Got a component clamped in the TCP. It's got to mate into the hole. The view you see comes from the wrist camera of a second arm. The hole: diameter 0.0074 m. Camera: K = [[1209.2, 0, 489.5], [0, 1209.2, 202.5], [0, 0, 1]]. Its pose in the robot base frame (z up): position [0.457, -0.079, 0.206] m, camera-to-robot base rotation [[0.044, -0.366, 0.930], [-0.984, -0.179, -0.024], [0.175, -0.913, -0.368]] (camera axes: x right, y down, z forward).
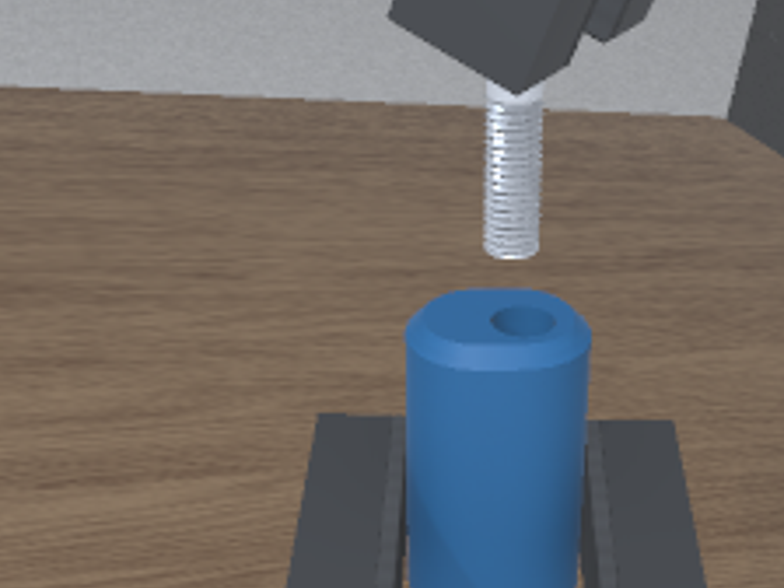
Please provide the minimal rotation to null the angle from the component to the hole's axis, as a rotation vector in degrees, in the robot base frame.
[1, 0, 0]
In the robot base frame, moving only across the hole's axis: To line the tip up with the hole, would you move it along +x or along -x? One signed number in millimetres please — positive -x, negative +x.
-3.9
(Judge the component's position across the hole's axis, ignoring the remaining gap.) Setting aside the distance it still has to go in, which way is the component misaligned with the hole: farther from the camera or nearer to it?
Nearer
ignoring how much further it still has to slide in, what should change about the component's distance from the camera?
make it farther
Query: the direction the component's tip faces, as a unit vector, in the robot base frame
[0.01, -0.17, -0.99]
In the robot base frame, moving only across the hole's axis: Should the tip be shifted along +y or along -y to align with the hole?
-y
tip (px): (511, 248)
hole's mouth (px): (523, 321)
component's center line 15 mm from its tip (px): (514, 114)
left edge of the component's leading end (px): (484, 248)
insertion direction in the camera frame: [-0.02, 0.92, 0.38]
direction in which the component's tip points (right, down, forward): [-0.01, 0.93, 0.38]
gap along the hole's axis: 10.7 mm
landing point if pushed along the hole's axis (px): (509, 337)
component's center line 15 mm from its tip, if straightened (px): (515, 114)
